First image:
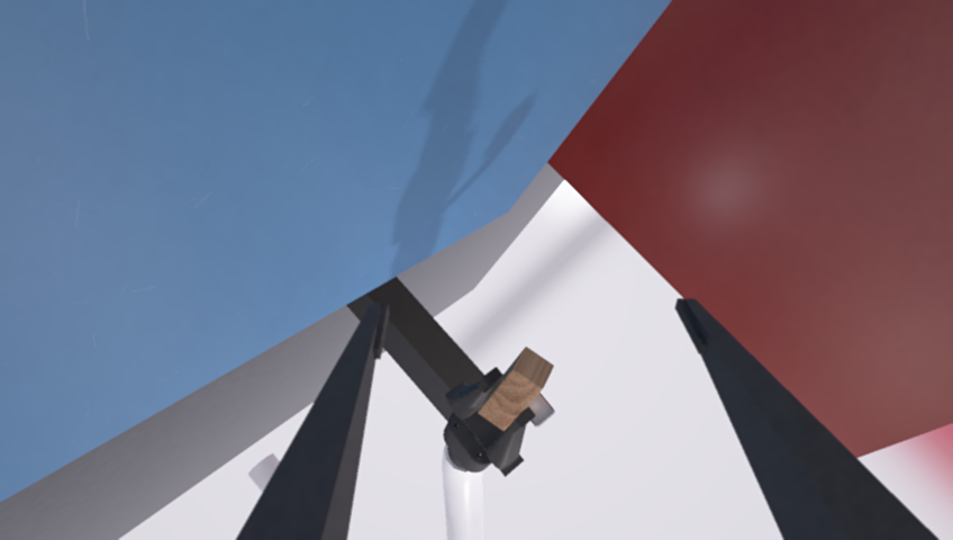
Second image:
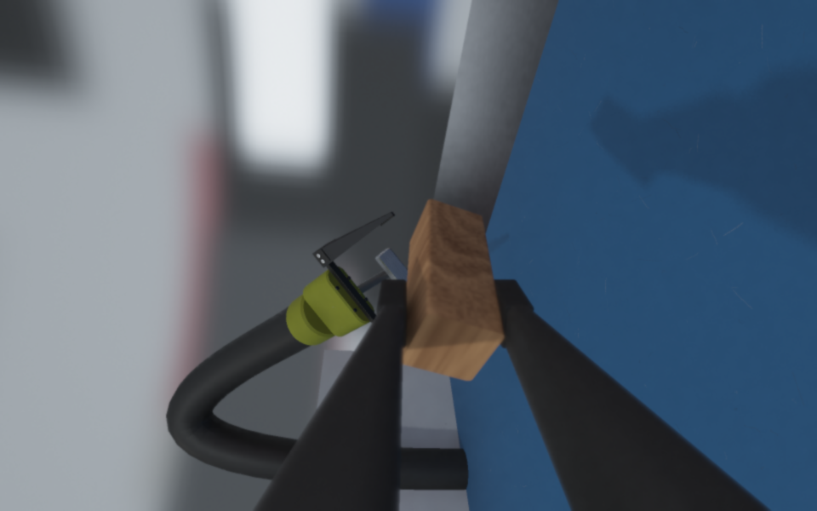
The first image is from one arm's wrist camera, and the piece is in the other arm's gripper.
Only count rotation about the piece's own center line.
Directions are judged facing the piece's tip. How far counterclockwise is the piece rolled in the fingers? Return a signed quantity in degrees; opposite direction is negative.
19
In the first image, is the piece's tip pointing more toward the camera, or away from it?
Toward
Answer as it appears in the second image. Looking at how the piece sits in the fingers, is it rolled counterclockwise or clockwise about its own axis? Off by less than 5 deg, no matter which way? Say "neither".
Clockwise
